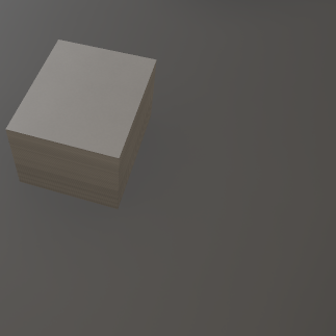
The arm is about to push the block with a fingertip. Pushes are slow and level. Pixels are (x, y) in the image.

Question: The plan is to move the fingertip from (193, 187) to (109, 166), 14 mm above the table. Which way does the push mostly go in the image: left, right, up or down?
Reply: left

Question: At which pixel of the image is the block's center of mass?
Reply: (87, 121)

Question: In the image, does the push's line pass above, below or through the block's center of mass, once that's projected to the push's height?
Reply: Below it

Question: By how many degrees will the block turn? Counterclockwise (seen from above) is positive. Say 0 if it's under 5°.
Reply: -19
